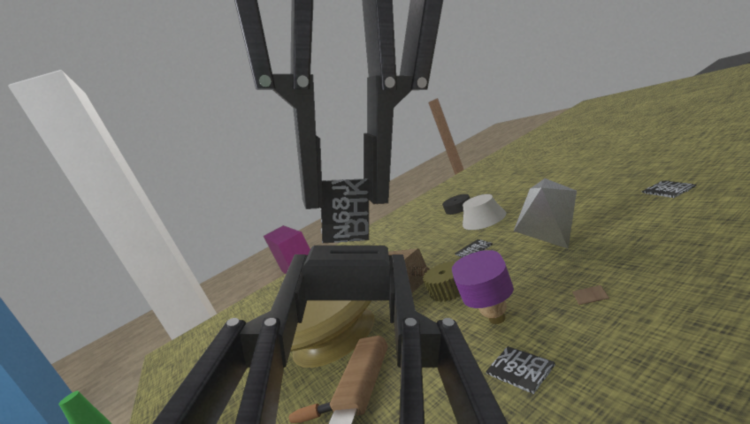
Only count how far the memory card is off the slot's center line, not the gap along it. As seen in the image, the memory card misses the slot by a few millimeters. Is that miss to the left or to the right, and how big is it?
To the left, 4 mm

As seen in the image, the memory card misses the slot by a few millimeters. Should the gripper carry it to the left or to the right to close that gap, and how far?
To the right, 4 mm

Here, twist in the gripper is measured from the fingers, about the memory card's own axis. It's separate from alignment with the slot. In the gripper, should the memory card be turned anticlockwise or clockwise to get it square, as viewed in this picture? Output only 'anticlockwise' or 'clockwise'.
anticlockwise

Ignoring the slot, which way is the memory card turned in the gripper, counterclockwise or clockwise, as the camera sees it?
It's turned clockwise in the gripper.

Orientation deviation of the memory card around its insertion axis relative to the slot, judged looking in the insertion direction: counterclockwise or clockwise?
counterclockwise

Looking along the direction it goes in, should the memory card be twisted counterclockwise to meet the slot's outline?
No.
